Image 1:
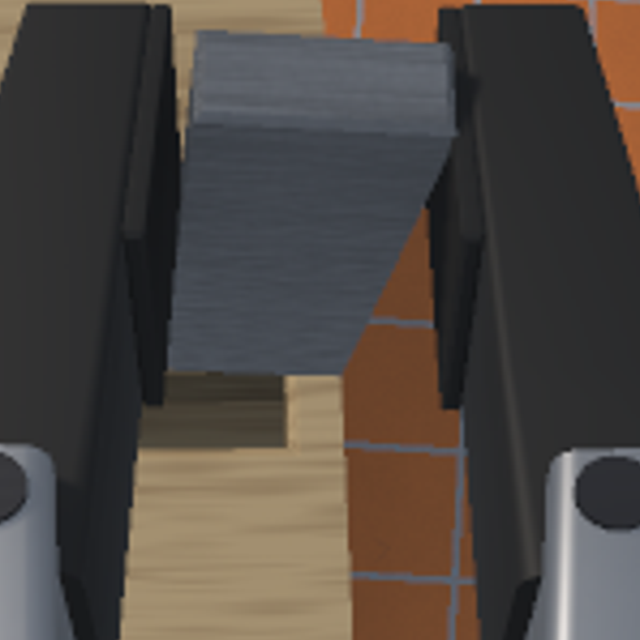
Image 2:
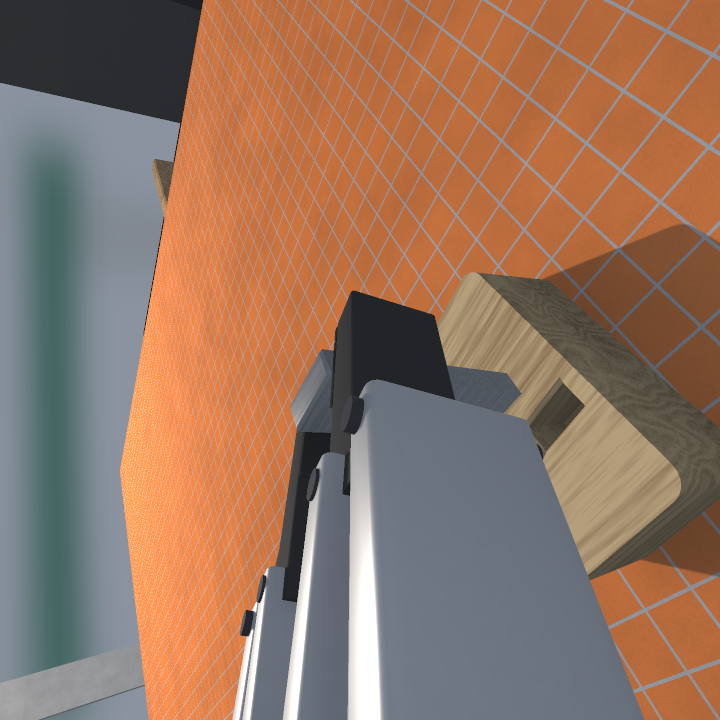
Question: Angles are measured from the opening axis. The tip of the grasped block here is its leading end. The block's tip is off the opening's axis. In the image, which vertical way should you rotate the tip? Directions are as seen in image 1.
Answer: Up

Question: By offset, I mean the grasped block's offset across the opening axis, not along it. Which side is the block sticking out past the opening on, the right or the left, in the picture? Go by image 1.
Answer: right

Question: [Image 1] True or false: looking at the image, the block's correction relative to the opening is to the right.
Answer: False

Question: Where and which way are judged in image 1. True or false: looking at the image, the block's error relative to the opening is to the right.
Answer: True

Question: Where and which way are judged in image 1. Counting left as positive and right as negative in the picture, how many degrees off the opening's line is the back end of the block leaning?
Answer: -5°

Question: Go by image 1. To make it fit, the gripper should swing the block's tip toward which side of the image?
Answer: Right

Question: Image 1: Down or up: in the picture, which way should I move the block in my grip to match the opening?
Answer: down

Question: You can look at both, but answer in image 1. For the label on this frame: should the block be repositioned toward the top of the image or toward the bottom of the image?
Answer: Bottom

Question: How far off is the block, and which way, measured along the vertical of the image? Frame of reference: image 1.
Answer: 1.8 mm toward the top

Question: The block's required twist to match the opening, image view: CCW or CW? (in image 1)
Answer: CCW
